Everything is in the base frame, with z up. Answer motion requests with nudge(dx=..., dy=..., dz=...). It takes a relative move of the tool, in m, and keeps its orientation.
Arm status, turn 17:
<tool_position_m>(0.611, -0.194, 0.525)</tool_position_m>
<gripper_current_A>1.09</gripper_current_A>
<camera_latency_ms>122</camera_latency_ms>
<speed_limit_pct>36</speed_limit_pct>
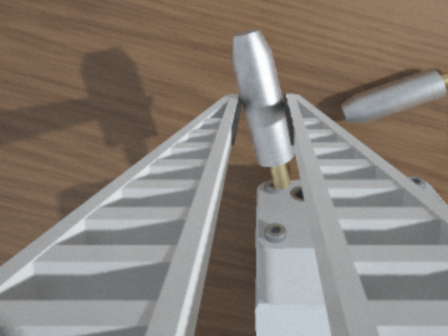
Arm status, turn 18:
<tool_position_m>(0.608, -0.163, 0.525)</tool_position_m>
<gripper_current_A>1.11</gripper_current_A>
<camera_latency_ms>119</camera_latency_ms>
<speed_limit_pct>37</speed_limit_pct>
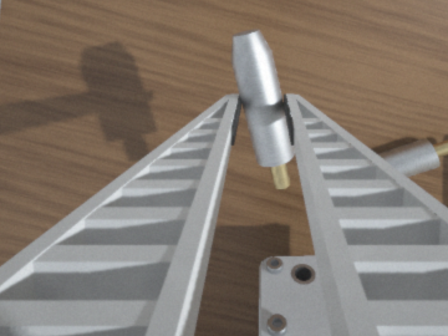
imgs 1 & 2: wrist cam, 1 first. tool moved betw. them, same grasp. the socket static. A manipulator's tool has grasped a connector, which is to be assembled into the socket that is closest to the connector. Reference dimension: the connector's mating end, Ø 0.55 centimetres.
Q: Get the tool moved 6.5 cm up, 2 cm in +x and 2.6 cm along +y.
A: nudge(dx=0.020, dy=0.026, dz=0.065)
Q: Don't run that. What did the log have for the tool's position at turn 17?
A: (0.611, -0.194, 0.525)
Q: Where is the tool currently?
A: (0.608, -0.163, 0.525)
